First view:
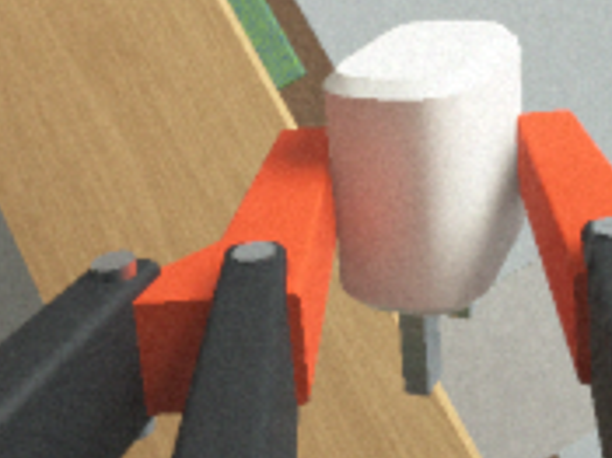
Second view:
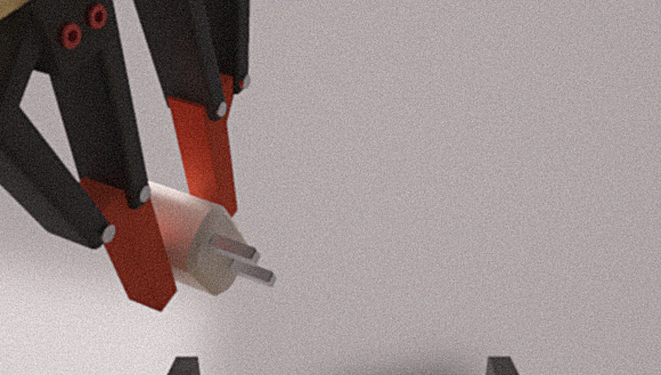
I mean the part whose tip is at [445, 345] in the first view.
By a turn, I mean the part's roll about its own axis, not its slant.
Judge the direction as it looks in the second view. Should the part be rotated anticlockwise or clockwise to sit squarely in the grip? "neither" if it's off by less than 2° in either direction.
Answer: Clockwise

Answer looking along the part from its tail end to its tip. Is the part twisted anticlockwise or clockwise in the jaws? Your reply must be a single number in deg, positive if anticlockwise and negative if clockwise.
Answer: -20

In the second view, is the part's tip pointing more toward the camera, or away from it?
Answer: Toward
